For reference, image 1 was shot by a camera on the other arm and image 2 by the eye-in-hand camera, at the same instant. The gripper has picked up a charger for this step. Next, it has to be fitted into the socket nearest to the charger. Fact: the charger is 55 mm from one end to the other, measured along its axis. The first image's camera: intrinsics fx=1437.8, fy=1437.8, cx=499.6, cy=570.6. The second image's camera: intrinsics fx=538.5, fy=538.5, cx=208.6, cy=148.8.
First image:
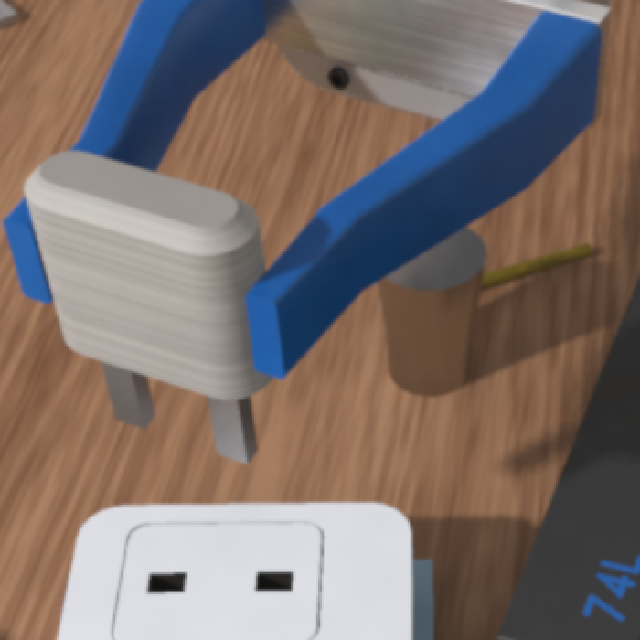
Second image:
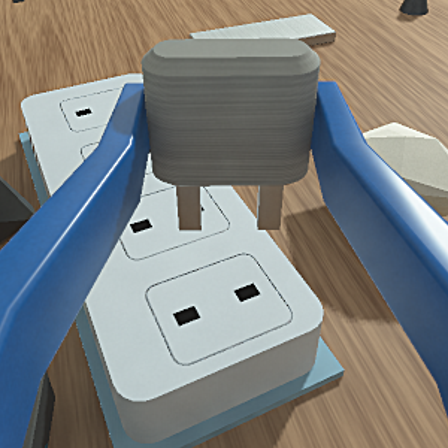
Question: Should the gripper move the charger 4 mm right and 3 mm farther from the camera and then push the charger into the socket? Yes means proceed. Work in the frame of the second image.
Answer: No. That move goes the wrong way. Twist the charger 25 degrees counterclockwise, as seen from its upper end. Move the charger 4 mm left and 3 mm farther from the camera. Then slide it straight in.

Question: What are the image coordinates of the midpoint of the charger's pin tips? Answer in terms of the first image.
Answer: (186, 436)

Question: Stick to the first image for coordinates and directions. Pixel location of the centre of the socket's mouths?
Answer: (220, 582)

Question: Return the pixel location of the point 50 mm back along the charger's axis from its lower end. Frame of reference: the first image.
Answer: (142, 215)

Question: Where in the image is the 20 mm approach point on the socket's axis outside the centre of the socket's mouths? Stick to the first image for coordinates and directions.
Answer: (208, 517)

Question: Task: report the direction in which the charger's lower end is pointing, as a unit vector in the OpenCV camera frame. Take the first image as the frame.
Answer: [-0.03, 0.64, 0.77]

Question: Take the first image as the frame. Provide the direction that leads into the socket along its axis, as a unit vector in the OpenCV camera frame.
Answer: [-0.03, 0.64, 0.77]

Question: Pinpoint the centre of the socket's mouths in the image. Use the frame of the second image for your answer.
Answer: (217, 303)

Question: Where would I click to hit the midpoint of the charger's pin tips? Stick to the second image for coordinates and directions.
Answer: (229, 226)

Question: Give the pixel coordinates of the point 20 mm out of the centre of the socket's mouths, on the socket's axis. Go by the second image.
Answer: (216, 262)

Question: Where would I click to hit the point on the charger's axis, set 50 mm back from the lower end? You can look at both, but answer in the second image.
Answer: (230, 68)

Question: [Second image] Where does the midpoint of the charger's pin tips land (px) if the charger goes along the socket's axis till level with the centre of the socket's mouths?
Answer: (228, 311)

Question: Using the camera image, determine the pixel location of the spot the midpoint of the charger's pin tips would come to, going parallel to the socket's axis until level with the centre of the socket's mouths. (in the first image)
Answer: (212, 566)
